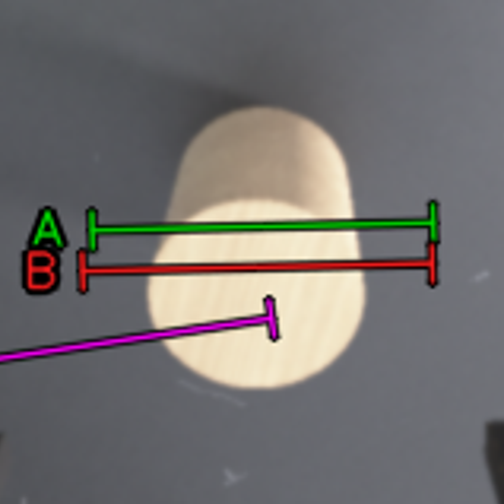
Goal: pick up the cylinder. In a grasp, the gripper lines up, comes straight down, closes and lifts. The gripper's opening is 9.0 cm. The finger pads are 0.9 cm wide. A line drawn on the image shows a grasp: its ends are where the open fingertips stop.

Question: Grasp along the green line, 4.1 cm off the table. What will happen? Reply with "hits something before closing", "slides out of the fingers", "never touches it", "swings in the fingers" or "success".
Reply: success
